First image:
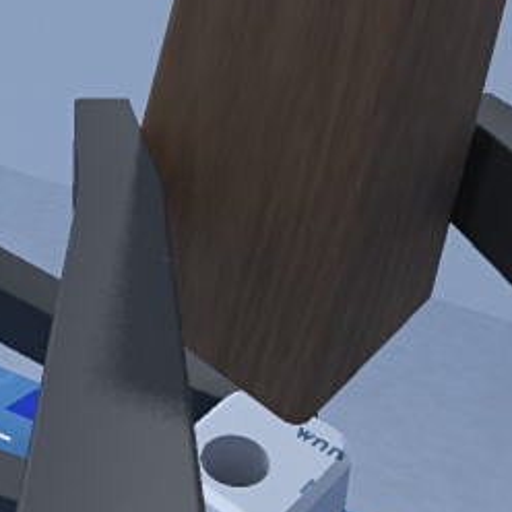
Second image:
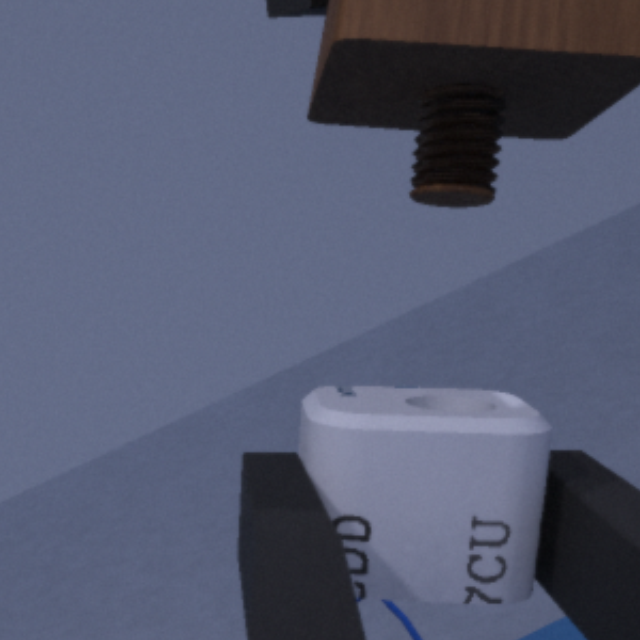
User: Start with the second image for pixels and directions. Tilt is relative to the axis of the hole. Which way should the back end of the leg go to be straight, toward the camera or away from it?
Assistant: Toward the camera, by 11°.
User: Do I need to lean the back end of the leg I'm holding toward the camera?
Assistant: Yes.
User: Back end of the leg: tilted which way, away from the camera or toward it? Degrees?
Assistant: Away from the camera, 11°
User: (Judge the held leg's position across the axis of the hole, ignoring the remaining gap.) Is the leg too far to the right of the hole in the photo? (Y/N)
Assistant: N
